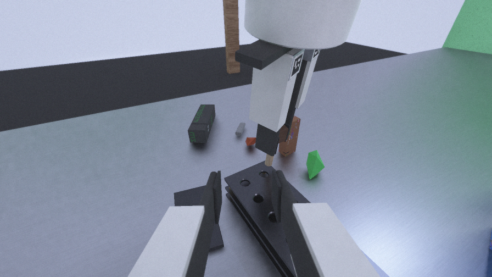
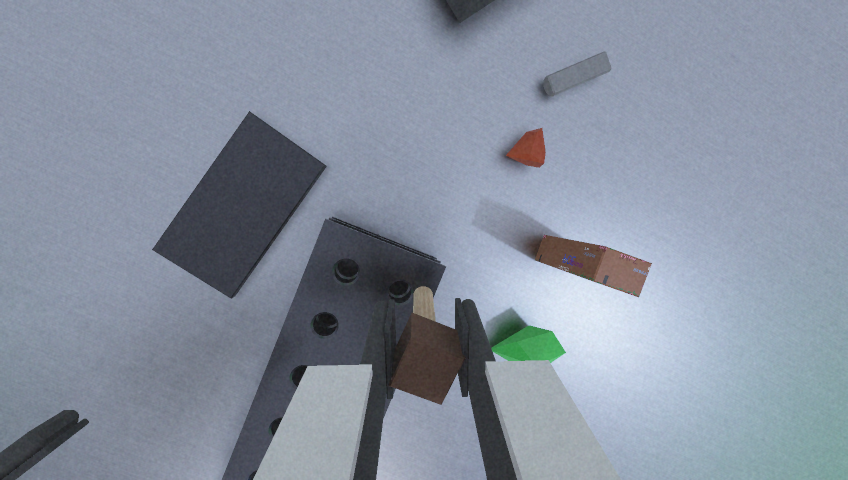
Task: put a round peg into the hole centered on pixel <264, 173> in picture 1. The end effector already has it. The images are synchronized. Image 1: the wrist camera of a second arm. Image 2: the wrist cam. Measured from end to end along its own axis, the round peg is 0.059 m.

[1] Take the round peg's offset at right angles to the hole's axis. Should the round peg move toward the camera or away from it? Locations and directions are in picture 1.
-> toward

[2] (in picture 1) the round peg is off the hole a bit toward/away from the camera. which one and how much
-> away, 8.7 mm

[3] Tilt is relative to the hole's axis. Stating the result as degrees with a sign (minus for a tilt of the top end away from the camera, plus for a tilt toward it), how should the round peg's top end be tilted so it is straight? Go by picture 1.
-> -9°

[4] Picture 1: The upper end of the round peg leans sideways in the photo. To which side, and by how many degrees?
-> Right, 5°

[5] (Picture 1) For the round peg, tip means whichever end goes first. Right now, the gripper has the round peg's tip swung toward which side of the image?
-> Left

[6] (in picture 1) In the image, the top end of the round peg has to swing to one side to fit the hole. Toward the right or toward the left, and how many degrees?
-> Toward the left, 5°

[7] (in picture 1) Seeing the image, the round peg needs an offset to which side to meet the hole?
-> The left

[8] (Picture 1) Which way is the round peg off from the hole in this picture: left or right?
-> right

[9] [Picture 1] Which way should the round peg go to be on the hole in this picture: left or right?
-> left
